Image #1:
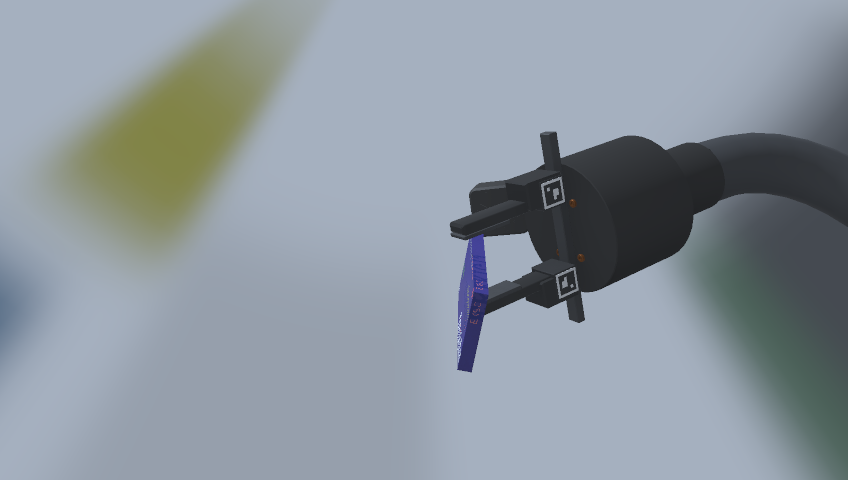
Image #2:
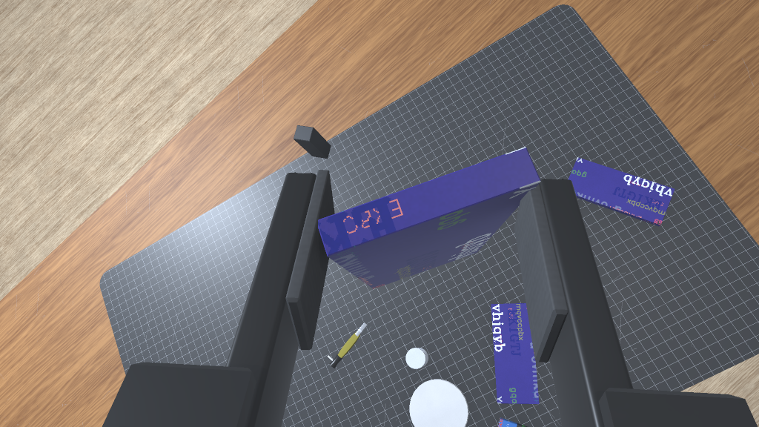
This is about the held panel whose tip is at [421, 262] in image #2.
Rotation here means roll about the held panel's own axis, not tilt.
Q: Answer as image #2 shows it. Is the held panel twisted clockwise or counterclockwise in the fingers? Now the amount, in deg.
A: 21.5° counterclockwise
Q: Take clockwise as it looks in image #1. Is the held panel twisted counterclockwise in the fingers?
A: No
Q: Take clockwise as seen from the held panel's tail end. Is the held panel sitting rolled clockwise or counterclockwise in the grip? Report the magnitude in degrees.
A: 21.5° counterclockwise
